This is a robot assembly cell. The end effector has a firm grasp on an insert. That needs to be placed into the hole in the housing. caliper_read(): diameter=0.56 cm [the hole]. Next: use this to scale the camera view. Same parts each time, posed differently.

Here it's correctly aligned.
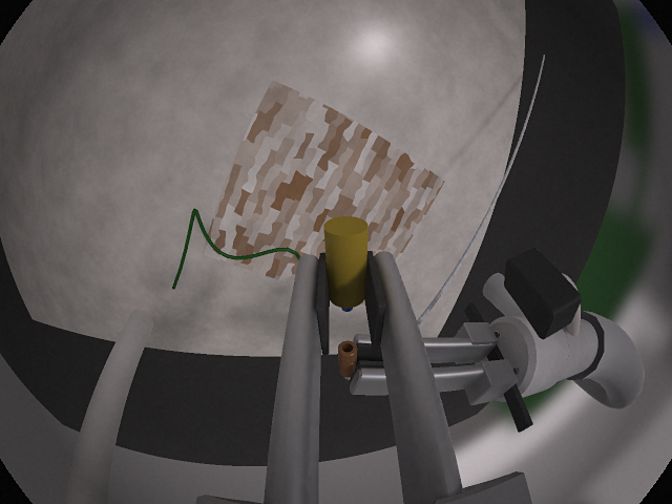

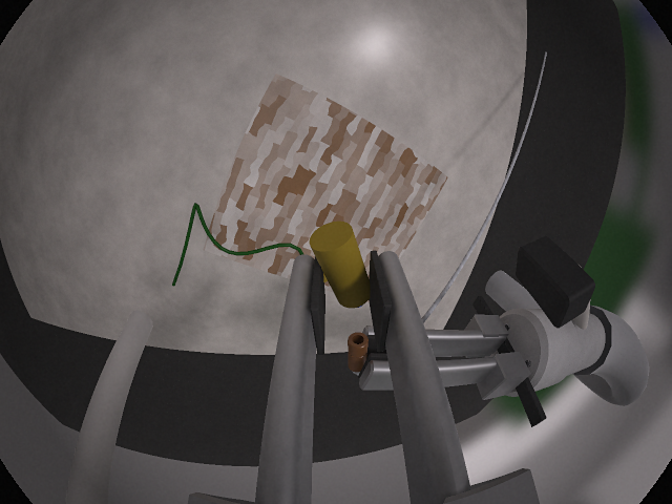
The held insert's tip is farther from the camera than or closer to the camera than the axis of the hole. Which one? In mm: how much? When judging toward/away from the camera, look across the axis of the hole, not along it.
Farther, 3.7 mm

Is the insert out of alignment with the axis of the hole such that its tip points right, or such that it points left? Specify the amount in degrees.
Right, 14.1°

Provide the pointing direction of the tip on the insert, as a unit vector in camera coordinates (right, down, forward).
[0.30, 0.71, 0.64]

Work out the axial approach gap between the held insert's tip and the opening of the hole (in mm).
21.1 mm

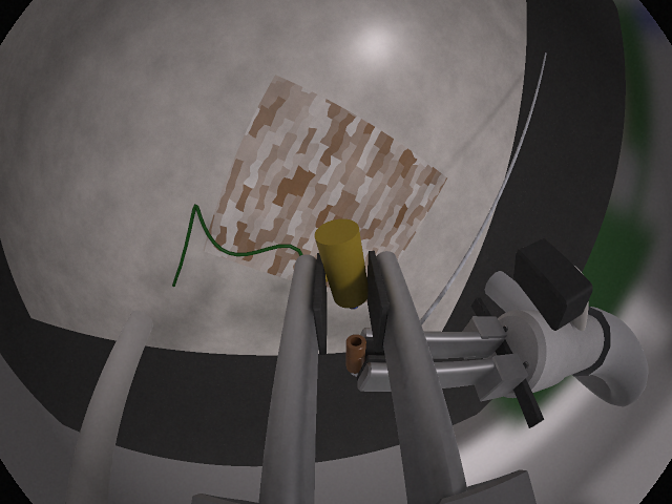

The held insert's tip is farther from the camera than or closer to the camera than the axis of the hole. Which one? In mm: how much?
Farther, 2.7 mm

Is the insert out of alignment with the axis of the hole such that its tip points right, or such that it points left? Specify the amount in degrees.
Right, 8.4°

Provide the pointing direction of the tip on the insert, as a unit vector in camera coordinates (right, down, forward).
[0.19, 0.77, 0.61]

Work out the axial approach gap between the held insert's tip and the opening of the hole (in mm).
22.5 mm

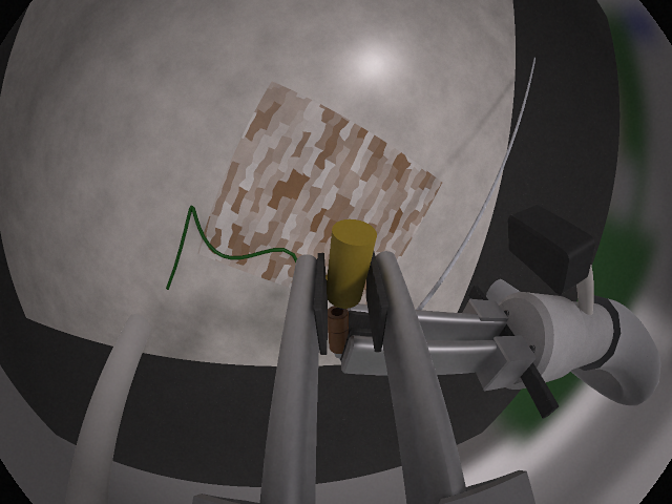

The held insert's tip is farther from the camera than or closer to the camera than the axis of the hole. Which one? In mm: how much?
Farther, 0.1 mm

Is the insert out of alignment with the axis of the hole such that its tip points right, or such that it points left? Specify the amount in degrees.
Left, 7.5°

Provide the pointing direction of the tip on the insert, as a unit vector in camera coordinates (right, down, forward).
[-0.09, 0.77, 0.64]

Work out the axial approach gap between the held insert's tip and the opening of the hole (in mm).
3.6 mm

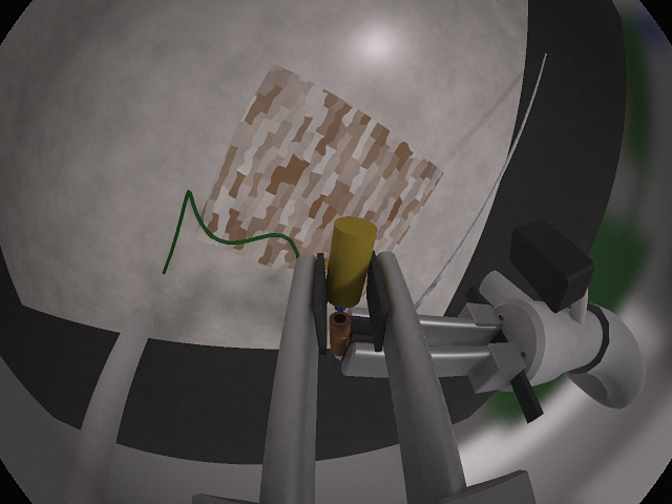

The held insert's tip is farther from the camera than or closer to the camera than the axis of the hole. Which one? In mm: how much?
Closer, 1.2 mm

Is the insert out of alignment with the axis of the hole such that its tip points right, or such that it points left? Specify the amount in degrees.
Left, 7.7°

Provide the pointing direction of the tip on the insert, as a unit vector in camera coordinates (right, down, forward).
[-0.13, 0.84, 0.52]

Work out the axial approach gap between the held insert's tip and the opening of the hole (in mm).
7.9 mm

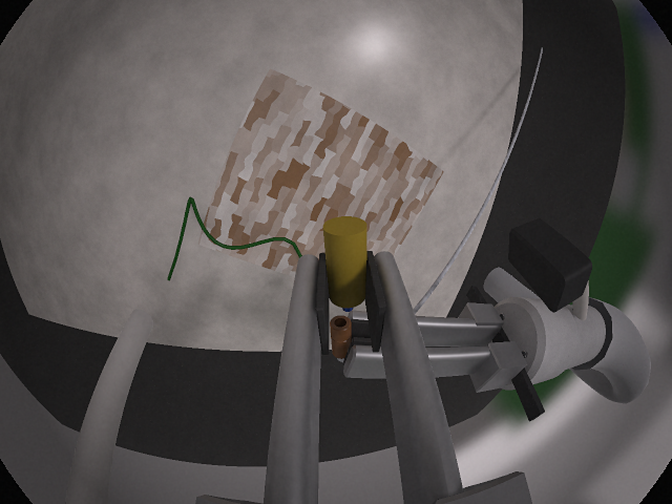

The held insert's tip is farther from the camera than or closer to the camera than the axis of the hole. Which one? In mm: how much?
Closer, 1.8 mm

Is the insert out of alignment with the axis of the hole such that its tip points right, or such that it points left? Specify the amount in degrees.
Right, 0.8°

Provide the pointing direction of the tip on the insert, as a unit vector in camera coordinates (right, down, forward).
[0.05, 0.85, 0.53]

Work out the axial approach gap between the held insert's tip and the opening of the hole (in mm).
11.3 mm

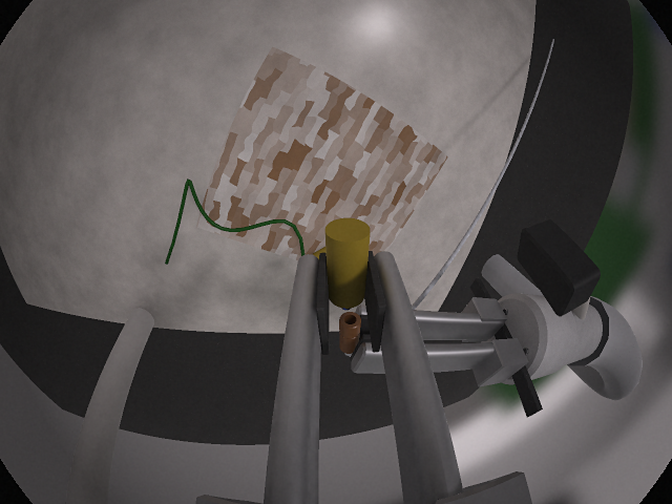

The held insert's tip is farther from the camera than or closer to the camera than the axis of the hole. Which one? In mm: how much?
Farther, 0.6 mm

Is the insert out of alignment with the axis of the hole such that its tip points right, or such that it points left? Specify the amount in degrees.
0.0°

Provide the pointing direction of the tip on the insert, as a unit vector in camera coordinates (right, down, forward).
[0.02, 0.80, 0.61]

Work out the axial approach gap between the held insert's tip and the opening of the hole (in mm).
8.7 mm

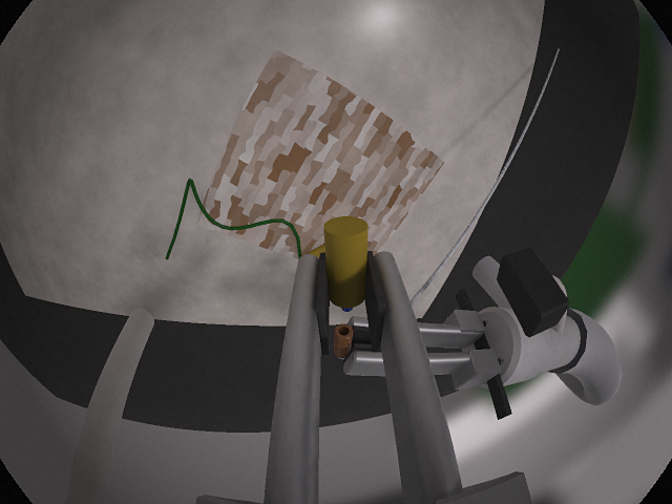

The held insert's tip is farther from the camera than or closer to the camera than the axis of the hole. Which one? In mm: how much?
Closer, 6.0 mm

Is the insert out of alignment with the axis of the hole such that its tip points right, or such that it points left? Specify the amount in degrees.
Right, 4.3°

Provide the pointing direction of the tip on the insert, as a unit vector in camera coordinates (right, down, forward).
[0.04, 0.85, 0.53]

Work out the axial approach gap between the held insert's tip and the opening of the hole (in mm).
28.3 mm
